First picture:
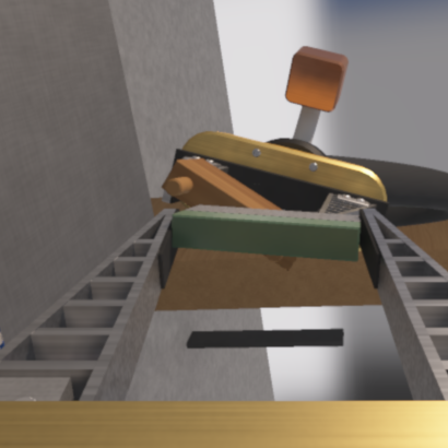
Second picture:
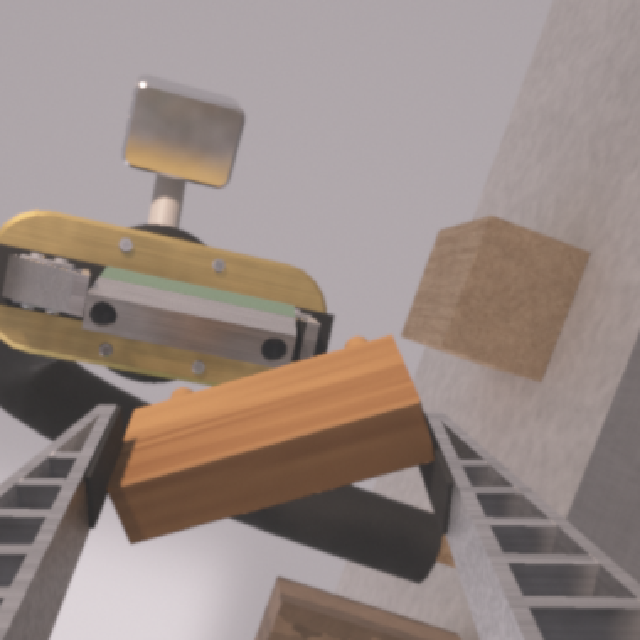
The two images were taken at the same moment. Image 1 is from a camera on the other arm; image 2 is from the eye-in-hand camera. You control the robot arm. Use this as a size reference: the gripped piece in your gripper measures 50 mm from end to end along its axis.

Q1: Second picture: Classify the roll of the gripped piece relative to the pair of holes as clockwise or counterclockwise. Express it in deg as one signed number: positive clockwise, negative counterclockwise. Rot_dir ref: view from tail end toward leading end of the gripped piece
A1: -29
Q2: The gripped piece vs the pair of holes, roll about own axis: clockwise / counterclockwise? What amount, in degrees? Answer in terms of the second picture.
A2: counterclockwise, 29°
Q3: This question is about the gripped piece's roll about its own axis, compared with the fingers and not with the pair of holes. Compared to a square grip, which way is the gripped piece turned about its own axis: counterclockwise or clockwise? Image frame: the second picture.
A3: counterclockwise
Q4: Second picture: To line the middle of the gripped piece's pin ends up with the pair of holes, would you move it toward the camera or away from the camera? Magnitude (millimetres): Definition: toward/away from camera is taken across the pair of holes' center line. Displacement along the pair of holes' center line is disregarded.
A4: toward, 2 mm
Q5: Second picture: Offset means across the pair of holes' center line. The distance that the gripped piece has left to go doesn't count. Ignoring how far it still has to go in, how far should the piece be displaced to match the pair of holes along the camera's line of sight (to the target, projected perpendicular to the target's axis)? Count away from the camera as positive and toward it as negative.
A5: -2 mm
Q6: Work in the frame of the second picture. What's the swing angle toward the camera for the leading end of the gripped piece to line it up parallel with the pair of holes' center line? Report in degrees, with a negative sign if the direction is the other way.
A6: 0
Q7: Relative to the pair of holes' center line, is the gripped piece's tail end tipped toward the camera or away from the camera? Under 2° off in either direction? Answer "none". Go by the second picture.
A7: none
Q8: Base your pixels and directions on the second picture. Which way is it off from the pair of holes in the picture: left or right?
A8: Right
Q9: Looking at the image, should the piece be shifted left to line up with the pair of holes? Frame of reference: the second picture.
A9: Yes
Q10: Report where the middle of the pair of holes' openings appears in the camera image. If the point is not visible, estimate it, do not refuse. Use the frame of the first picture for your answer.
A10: [276, 224]
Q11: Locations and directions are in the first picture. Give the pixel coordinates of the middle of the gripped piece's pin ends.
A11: [223, 220]
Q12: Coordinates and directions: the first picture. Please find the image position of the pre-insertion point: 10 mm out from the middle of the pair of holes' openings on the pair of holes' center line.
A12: [281, 220]
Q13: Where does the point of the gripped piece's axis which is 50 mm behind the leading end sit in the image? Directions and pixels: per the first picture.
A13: [249, 205]
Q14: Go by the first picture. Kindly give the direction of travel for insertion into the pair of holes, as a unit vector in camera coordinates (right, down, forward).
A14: [-0.16, 0.07, -0.98]
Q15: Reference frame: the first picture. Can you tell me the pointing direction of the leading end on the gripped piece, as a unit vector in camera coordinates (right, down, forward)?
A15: [-0.15, 0.08, -0.99]
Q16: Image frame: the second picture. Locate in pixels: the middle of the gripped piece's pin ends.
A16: [269, 373]
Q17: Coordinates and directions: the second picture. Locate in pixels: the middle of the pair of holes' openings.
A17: [189, 332]
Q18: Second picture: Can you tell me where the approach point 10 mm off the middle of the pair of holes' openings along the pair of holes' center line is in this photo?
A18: [185, 346]
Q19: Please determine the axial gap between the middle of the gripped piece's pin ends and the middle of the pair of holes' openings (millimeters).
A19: 12 mm
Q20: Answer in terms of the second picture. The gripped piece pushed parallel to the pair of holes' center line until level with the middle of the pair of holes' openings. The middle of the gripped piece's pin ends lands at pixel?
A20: [270, 355]
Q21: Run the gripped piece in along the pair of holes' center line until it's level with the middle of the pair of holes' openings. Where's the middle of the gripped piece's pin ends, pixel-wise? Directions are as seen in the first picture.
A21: [214, 225]
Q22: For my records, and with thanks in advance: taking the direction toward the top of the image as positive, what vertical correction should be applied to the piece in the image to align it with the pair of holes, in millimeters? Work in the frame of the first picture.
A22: +1 mm
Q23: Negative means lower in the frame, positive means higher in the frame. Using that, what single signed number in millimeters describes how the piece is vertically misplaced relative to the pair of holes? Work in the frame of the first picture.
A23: -1 mm
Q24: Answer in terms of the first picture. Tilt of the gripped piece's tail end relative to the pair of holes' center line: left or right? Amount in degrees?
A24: left, 1°
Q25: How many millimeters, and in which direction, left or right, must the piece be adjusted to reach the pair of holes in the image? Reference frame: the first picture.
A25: 20 mm, right
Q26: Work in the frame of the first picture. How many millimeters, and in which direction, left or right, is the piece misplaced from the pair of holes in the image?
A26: 20 mm, left
